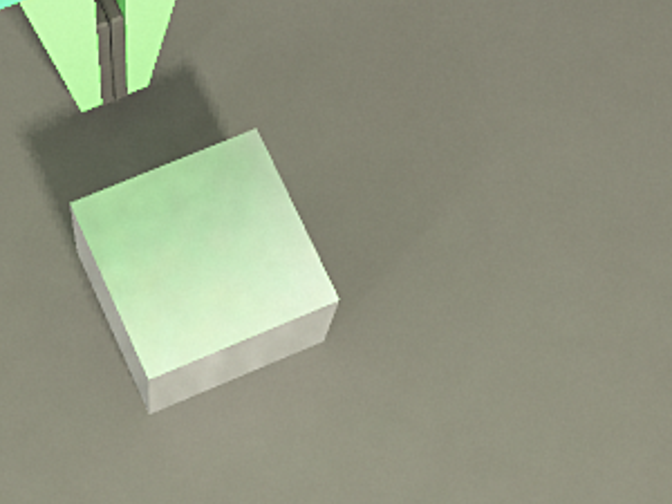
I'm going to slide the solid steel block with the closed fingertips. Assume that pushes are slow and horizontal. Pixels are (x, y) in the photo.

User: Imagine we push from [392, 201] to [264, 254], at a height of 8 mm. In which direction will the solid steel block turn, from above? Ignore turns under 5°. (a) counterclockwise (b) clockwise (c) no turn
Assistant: c
